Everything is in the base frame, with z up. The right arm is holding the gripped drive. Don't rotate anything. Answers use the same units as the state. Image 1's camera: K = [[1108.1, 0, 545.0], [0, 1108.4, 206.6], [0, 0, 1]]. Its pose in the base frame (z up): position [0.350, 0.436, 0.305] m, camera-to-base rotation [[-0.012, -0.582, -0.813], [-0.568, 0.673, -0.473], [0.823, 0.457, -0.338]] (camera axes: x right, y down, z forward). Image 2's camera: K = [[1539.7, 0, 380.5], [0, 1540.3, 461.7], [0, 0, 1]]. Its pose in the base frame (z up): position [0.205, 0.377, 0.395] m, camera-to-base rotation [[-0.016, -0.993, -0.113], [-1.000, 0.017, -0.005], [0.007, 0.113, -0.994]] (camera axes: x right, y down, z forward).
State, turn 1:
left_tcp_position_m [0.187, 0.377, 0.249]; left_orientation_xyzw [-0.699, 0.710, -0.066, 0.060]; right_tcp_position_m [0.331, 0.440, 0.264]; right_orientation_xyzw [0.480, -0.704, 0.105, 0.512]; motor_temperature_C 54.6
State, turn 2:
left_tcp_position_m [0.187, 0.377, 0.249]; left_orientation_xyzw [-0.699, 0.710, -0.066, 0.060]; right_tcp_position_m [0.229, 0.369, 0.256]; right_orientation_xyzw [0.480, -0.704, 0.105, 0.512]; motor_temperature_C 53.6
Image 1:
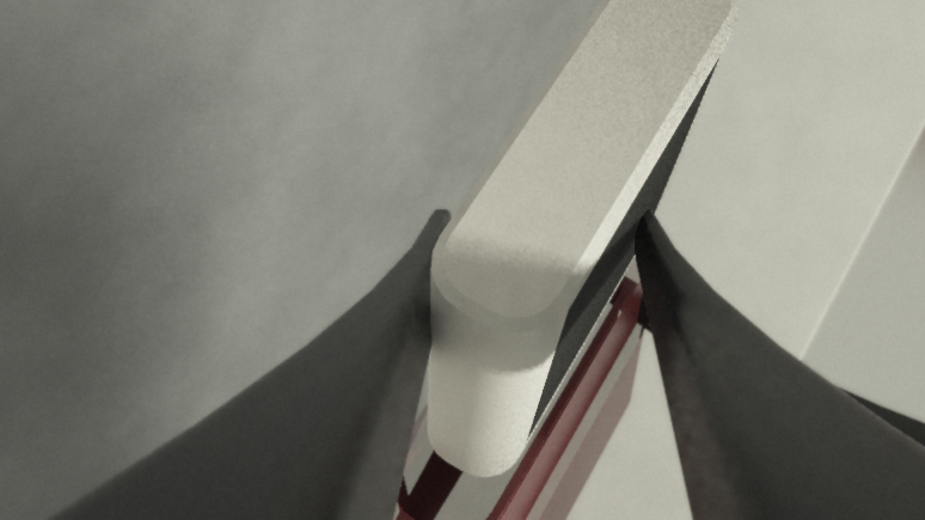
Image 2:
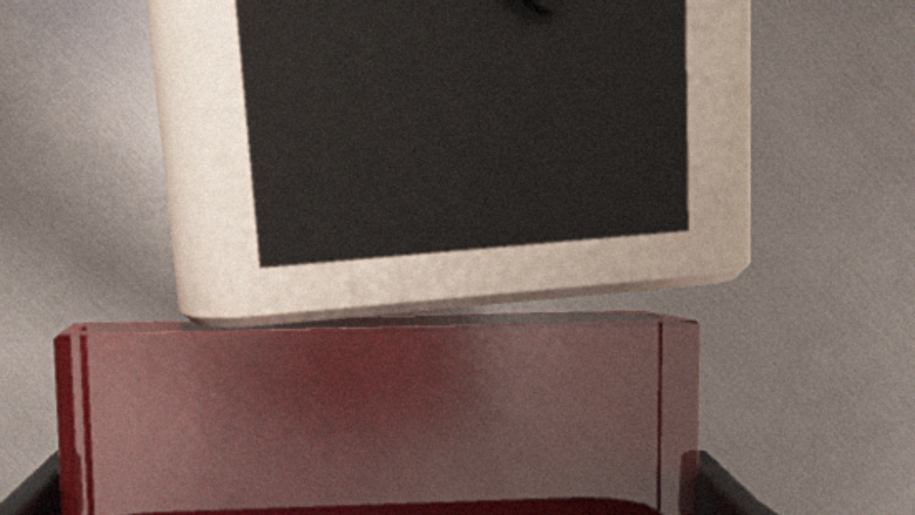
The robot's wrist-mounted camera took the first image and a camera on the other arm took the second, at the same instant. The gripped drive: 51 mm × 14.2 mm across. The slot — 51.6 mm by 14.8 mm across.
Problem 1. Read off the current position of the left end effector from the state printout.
[0.187, 0.377, 0.249]
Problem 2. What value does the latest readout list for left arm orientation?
[-0.699, 0.710, -0.066, 0.060]
